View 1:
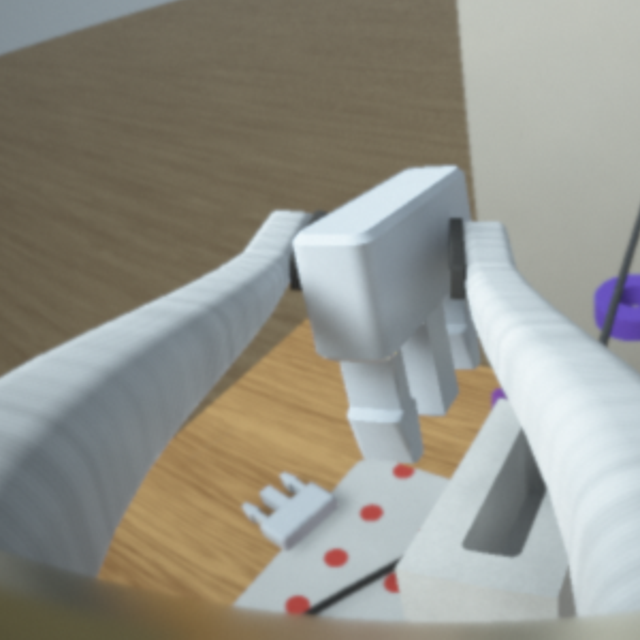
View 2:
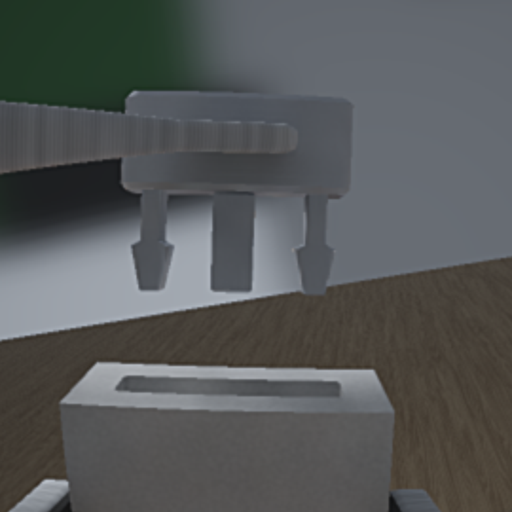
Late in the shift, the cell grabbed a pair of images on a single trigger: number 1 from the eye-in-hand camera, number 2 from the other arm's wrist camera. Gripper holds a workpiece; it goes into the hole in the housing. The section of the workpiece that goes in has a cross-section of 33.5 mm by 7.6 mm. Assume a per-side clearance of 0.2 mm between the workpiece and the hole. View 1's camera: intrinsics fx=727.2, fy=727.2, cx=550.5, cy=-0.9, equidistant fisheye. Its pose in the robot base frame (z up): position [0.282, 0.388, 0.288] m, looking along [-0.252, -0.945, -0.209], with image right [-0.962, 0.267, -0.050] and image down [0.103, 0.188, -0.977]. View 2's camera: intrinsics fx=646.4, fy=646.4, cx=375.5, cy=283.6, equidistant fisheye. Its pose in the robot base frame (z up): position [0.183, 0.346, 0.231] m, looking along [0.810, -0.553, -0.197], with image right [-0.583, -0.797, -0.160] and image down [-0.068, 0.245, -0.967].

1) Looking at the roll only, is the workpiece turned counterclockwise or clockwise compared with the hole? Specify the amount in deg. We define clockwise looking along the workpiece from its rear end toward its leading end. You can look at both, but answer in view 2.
2° counterclockwise
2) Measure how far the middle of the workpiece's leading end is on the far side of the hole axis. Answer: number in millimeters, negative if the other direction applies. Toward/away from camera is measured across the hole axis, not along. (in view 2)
13
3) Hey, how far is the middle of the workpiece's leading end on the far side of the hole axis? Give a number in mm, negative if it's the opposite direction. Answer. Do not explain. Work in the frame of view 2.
13
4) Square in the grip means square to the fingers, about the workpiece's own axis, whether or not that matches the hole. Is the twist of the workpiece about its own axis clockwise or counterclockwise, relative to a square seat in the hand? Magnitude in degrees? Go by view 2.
19° clockwise
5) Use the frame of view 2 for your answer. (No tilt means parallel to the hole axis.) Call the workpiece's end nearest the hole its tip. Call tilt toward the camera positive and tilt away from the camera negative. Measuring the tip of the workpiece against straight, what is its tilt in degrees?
+6°
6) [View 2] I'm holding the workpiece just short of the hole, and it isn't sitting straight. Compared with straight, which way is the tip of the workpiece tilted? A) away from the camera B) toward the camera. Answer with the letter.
B
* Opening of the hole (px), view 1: (522, 481)
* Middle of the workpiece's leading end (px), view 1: (428, 405)
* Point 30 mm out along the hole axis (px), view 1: (514, 303)
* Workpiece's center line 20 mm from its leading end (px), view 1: (403, 280)
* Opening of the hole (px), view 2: (229, 386)
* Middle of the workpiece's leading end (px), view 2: (232, 291)
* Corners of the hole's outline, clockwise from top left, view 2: (124, 375), (339, 380), (345, 397), (112, 391)
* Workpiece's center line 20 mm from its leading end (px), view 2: (236, 170)
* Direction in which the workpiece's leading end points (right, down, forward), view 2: [-0.03, 1.00, 0.05]
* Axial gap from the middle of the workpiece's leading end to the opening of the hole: 12 mm
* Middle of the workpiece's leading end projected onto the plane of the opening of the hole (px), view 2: (231, 362)
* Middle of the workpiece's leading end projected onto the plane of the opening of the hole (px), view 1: (434, 470)
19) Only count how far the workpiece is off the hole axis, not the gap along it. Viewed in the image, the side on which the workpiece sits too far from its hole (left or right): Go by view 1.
Left
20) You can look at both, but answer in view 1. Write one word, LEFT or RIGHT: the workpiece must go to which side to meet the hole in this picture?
RIGHT
